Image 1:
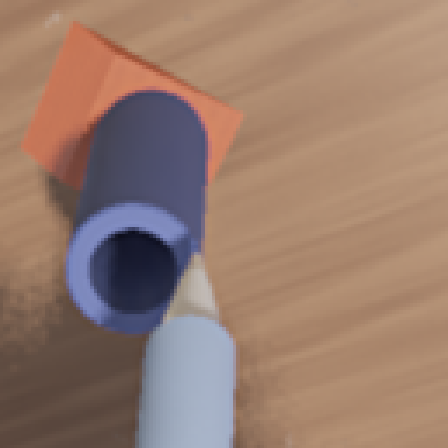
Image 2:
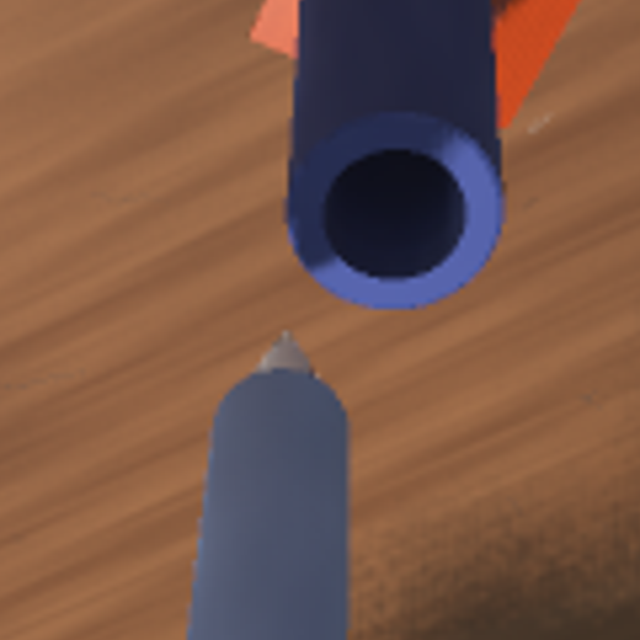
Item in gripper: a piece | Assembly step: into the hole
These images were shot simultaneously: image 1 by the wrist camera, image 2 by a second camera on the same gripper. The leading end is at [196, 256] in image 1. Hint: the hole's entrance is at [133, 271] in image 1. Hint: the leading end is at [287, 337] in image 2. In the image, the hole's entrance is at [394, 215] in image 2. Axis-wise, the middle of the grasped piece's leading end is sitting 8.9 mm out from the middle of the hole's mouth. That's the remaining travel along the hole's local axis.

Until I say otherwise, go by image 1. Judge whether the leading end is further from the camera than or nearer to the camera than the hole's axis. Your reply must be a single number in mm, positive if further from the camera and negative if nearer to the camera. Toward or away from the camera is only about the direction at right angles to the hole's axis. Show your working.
Image 1: leading end at [196, 256], hole at [133, 271]
Image 2: leading end at [287, 337], hole at [394, 215]
Let g be the gap along the axis, d the offset away from image 1's camera, and s the offset to the right in image 1
s ≈ 7.3 mm
In image 1 it looks -2.7 mm out along the axis: 0.39 g + 0.92 d - 0.04 s = -2.7
In image 2 it looks 8.8 mm out along the axis: 0.45 g - 0.88 d - 0.12 s = 8.8
Solving: g = 9.0 mm, d = -6.4 mm
=> -6.4
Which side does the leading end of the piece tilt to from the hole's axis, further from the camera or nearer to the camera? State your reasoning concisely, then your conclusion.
Leading end at [196, 256]
30 mm back along its center line: [186, 412]
If it were straight, that would be at [188, 371]
The difference has a component of 42.7 px further from the camera
At about 8.85 px/mm, that's 42.7 / 8.85 = 4.8 mm
Its rear end leans asin(4.8 / 30) = 9° that way, so its leading end points nearer to the camera
=> nearer
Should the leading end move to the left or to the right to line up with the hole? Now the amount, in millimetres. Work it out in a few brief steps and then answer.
Leading end at [196, 256], hole at [133, 271]
Gap along the axis ≈ 8.9 mm
Pushed straight in, it lands at [198, 227]
Its miss has a component of 60.4 px to the right
Scale that way ≈ 8.28 px/mm
Offset = 60.4 / 8.28 = 7.3 mm
=> left, 7.3 mm
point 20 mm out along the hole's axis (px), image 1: [123, 342]
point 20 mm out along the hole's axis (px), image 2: [394, 345]
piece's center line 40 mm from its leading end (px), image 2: [272, 554]
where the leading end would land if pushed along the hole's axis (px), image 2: [290, 280]
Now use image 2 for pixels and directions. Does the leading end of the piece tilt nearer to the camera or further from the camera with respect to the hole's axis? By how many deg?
further, 9 degrees
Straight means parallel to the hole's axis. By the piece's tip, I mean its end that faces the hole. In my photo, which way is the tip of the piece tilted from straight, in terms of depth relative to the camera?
Away from the camera
